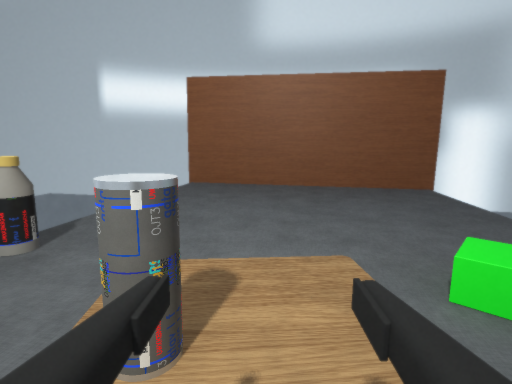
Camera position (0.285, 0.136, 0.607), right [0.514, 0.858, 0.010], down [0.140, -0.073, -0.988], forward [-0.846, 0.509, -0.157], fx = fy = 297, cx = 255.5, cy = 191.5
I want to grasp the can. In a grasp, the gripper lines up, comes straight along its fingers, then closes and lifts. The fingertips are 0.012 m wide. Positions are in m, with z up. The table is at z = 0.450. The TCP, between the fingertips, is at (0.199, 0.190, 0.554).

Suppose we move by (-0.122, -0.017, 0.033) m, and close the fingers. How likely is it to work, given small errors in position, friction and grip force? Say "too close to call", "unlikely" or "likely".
too close to call

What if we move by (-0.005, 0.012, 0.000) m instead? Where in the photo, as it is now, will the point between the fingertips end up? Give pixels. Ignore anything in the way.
(279, 278)

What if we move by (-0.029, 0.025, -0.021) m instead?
(271, 294)
